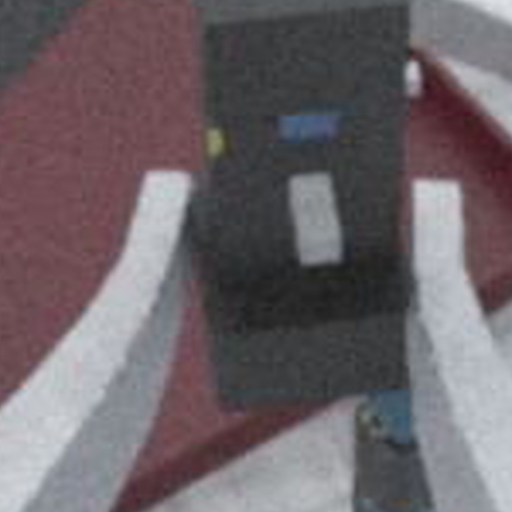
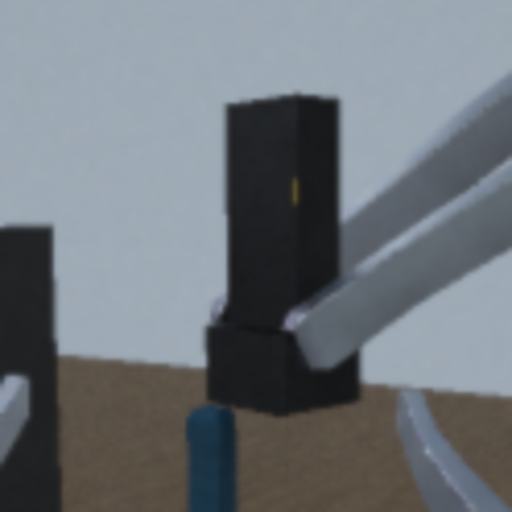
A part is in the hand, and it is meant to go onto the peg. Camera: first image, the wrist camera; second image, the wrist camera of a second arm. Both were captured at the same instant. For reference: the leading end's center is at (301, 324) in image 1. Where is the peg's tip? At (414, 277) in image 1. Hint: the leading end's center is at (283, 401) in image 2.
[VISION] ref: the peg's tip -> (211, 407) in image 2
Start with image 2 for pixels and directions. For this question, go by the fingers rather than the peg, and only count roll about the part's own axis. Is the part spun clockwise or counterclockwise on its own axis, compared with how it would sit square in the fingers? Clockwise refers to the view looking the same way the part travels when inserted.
counterclockwise
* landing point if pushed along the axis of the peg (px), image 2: (283, 413)
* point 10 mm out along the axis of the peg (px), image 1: (418, 203)
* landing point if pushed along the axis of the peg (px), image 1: (301, 336)

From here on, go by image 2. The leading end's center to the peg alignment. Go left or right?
left

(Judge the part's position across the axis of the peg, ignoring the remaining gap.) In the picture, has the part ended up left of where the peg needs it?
No
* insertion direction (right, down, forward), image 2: [0.01, 0.99, 0.11]
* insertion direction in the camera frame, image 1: [-0.03, 0.69, 0.73]
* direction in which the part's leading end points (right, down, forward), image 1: [-0.03, 0.69, 0.73]
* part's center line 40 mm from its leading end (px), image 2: (281, 112)
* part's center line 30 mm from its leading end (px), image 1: (300, 81)
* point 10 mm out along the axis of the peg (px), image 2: (210, 339)

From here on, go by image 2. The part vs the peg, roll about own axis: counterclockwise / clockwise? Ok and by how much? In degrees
clockwise, 24.4°

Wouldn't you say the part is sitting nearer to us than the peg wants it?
Yes

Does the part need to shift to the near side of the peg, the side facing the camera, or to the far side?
far

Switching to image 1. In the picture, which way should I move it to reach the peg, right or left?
right
